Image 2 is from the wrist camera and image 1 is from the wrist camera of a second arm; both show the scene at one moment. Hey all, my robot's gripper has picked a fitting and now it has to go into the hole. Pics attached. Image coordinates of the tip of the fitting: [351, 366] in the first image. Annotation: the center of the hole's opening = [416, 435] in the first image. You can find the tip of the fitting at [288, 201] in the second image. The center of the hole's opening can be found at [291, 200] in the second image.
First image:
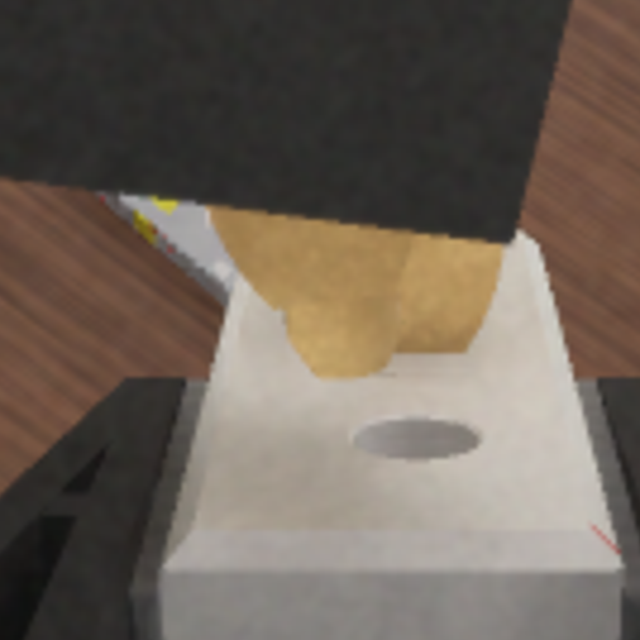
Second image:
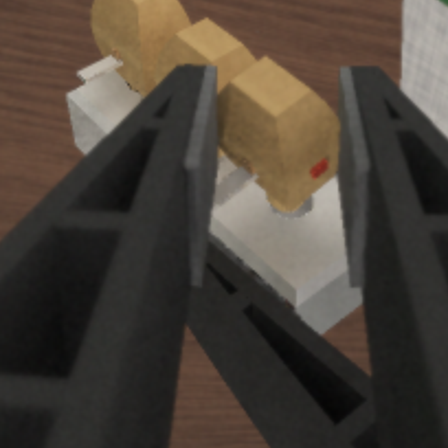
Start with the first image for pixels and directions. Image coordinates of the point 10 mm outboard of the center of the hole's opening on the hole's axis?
[417, 276]
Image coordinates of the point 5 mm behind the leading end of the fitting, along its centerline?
[337, 284]
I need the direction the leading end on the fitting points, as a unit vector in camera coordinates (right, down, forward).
[0.15, 0.95, 0.28]
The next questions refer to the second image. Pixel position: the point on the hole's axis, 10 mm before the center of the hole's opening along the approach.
[292, 160]
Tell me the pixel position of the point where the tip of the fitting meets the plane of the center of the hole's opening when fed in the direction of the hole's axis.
[287, 222]
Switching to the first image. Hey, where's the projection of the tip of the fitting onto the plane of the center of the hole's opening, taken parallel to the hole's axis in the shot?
[351, 455]
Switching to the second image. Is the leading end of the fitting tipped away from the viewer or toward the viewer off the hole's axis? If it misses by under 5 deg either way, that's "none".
away
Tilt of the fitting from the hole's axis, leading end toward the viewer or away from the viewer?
away
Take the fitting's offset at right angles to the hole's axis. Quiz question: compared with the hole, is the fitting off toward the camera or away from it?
Toward it
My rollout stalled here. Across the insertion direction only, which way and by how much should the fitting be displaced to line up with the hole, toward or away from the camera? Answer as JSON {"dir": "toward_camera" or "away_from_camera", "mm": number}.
{"dir": "away_from_camera", "mm": 5.1}
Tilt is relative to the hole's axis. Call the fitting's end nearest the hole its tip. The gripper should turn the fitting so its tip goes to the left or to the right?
So the tip goes to the left.
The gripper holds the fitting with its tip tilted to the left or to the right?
The tip is tilted to the right.
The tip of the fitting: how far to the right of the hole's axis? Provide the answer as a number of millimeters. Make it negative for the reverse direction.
-0.5
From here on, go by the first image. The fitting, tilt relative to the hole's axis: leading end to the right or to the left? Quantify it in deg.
right, 9 deg
